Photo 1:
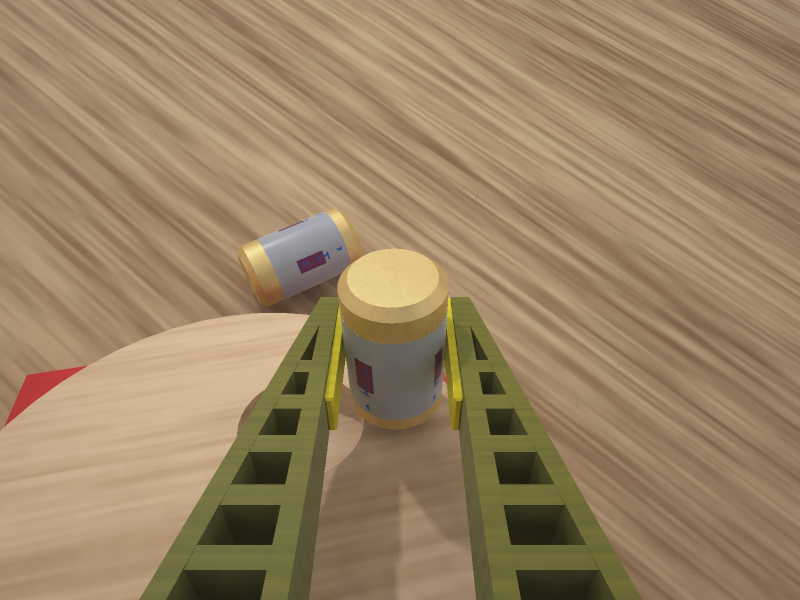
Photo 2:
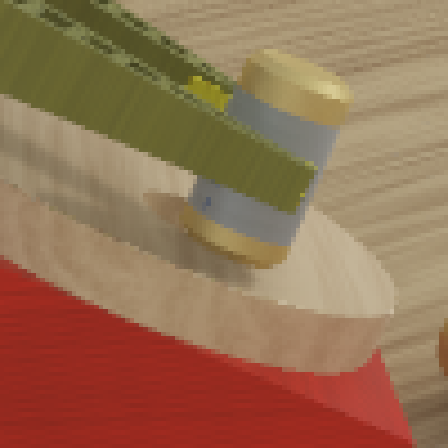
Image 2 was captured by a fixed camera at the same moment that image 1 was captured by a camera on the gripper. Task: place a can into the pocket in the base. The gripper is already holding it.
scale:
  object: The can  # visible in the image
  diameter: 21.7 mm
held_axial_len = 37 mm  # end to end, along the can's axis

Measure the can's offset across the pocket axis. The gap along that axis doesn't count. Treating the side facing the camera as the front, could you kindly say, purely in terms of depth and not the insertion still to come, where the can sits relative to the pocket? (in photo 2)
In front of it
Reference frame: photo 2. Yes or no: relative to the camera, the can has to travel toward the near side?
No
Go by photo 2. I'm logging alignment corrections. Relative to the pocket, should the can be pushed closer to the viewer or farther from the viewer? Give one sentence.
It should be pushed farther from the viewer.
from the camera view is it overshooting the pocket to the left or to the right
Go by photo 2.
to the right
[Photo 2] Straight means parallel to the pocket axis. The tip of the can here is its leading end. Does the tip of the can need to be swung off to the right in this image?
No.
